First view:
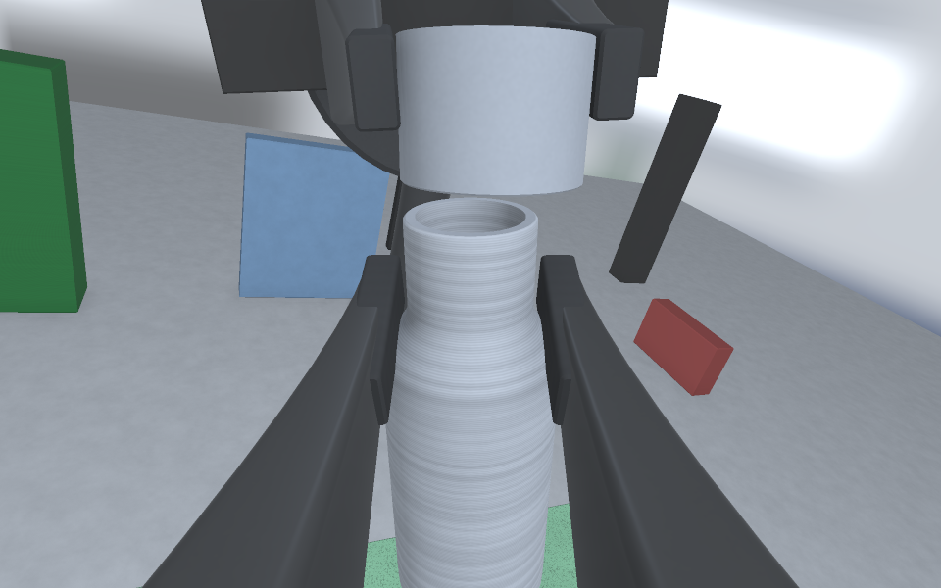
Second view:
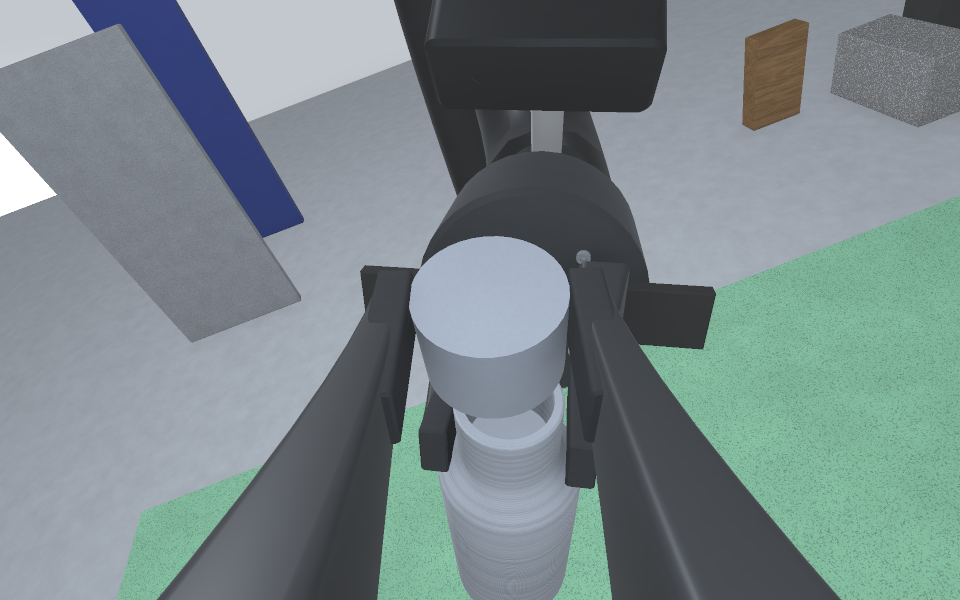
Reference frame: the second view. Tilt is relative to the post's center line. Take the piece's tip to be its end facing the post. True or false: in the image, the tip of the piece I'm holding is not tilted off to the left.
True
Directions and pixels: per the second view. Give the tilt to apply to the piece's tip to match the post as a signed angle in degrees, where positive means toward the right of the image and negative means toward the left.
-2°
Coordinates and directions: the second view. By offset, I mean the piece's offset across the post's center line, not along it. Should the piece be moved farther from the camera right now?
No
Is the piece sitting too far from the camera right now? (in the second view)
Yes
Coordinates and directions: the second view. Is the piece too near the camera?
No
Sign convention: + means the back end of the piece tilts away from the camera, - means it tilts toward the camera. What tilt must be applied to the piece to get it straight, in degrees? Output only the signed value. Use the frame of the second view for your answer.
+5
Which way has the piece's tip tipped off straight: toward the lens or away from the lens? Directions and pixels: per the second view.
Away from the lens, by 5°.
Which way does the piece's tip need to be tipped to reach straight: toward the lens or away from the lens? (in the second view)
Toward the lens, by 5°.
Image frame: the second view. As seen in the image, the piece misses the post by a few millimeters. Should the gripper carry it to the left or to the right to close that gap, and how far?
To the right, 2.6 mm
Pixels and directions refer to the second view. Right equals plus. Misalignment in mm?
-2.6 mm
